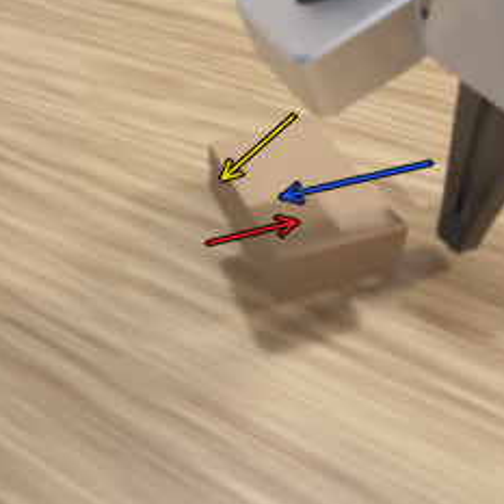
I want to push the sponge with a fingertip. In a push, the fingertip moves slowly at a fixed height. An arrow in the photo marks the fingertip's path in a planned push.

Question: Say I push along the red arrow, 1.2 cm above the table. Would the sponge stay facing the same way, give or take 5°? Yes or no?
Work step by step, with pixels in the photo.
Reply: The push goes from (208, 243) to (295, 221).
In the photo, it goes mostly right.
The center of mass is at (297, 202).
The push's line passes below the center of mass.
Pushing right, below the center of mass, turns it counterclockwise.
Answer: No
